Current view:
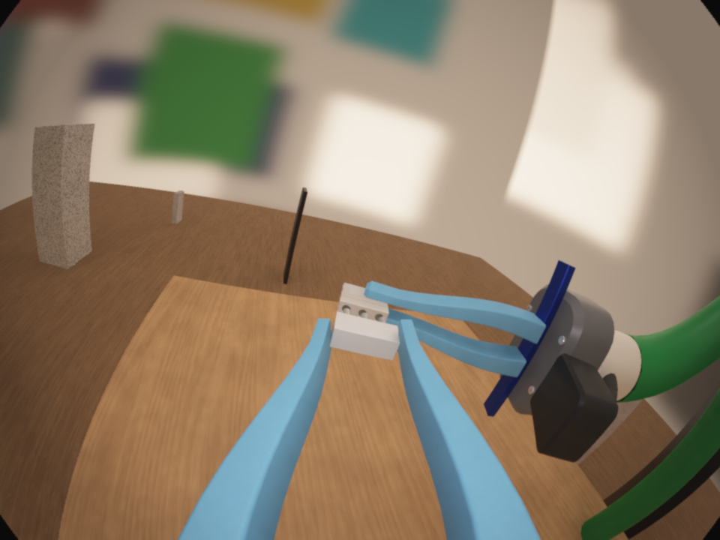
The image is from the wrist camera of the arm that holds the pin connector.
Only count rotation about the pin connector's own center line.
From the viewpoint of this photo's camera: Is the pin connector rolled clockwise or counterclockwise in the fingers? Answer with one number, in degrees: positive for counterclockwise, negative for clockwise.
-15

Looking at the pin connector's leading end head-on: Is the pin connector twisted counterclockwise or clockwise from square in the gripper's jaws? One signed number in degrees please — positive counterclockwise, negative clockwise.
15

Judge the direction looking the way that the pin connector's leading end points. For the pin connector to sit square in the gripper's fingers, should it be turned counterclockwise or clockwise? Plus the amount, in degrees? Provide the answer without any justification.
Counterclockwise, 15 deg
